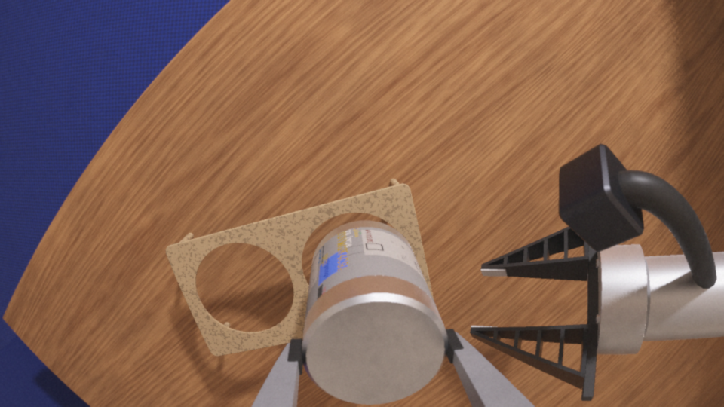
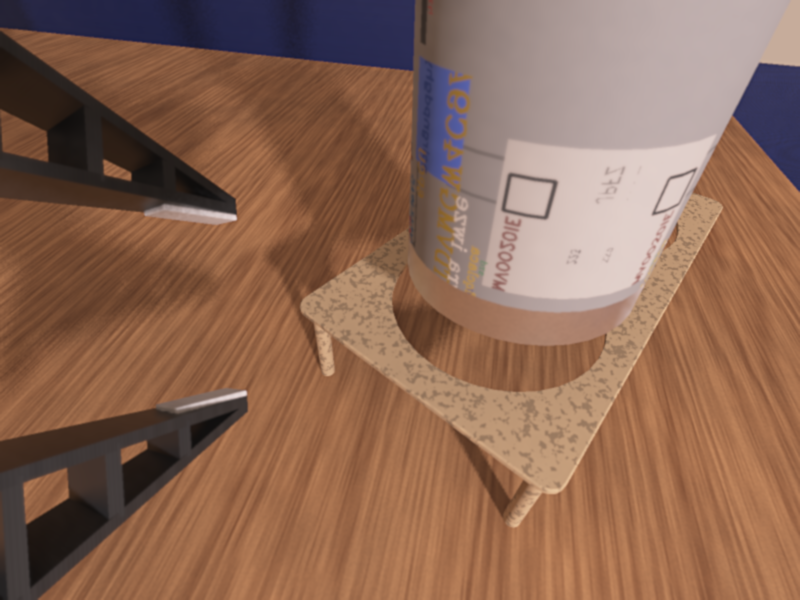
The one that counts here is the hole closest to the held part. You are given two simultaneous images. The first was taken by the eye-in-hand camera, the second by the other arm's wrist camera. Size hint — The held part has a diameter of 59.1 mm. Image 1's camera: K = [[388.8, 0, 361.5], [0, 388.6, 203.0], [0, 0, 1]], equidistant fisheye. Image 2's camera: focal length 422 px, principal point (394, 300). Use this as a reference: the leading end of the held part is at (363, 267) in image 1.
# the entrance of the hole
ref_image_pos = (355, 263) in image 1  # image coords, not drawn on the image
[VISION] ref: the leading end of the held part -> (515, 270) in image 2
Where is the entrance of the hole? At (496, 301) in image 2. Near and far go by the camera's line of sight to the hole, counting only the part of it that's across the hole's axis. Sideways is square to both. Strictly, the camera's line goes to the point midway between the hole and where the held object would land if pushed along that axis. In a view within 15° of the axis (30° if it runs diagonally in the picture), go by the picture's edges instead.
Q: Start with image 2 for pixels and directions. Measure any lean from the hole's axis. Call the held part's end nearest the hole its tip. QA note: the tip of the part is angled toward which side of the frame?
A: Right
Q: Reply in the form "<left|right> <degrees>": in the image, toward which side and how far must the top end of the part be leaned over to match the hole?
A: right 3
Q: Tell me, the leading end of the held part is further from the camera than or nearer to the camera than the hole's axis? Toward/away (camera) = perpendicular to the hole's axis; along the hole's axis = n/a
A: Nearer
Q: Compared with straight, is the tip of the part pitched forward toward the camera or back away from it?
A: The tip is pitched forward toward the camera.
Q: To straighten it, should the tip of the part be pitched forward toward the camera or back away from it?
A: The tip should be pitched back away from the camera.
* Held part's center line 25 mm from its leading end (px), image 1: (366, 289)
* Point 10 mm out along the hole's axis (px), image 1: (355, 270)
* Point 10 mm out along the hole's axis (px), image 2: (503, 278)
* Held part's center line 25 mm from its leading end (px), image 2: (536, 185)
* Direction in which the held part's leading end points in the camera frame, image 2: [0.00, 0.75, 0.66]
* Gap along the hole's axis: 19 mm
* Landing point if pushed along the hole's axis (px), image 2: (501, 317)
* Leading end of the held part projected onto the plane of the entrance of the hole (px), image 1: (361, 254)
